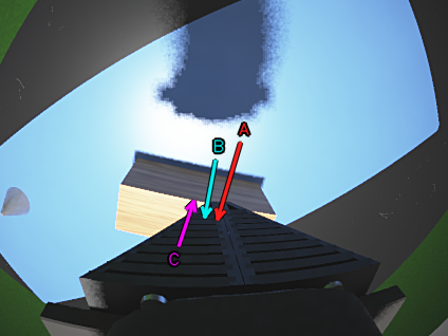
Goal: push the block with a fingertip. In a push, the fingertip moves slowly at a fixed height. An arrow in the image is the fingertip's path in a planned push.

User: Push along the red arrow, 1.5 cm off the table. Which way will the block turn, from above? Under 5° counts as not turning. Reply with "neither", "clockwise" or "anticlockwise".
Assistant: clockwise
